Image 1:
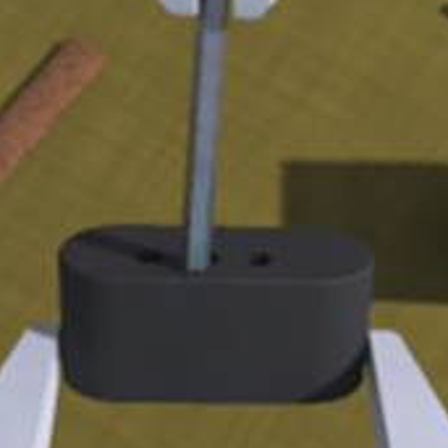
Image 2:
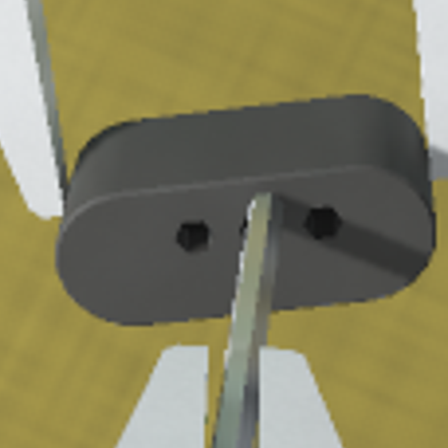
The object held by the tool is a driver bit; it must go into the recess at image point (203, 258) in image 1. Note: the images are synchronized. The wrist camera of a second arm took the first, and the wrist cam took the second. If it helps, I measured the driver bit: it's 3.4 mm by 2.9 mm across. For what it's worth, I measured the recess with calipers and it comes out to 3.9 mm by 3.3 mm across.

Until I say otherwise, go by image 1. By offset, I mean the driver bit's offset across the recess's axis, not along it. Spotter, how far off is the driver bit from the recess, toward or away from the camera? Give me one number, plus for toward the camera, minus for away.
+2.5 mm

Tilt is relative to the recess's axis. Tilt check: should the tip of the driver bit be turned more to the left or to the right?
right

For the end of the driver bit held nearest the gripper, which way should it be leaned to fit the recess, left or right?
left

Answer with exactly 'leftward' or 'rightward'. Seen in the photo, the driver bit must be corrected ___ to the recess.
rightward

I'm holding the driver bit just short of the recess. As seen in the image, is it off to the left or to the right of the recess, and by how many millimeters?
To the left, 1.1 mm

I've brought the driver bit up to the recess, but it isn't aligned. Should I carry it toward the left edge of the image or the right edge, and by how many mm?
The right edge, 1.1 mm
